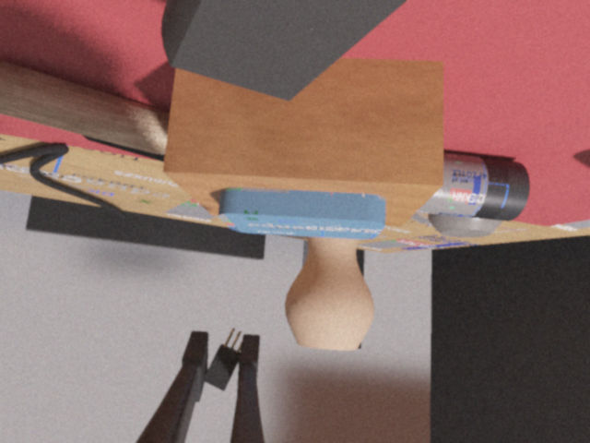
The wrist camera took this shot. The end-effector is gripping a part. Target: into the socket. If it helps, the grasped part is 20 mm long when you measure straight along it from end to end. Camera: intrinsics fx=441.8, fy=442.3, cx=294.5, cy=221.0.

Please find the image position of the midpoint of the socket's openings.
(250, 219)
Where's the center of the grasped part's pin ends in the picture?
(240, 331)
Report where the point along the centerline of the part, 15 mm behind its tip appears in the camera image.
(221, 370)
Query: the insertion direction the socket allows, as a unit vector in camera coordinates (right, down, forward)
[0.07, -0.98, 0.19]
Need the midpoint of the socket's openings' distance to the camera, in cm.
17.1 cm
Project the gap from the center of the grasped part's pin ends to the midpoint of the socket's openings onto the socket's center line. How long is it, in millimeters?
42.1 mm
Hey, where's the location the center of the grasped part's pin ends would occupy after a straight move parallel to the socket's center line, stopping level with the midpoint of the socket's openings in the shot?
(249, 219)
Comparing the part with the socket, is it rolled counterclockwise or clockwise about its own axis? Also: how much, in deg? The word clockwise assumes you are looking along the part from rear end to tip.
Can't tell exactly from this view: somewhere between 20° clockwise and 8° counterclockwise. A closer look or another angle would help.
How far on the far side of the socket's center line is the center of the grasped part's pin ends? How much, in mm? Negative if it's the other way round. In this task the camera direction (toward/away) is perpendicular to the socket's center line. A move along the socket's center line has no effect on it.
-0.6
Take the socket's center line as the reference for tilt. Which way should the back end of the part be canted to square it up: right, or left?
It should be canted right.
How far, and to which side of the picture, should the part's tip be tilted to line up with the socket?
22° to the left
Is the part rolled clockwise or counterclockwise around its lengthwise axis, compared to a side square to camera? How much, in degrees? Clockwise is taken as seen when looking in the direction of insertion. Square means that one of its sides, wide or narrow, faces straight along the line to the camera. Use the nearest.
Can't tell exactly from this view: somewhere between 6° clockwise and 23° counterclockwise. I'd look again from closer, or from another side.
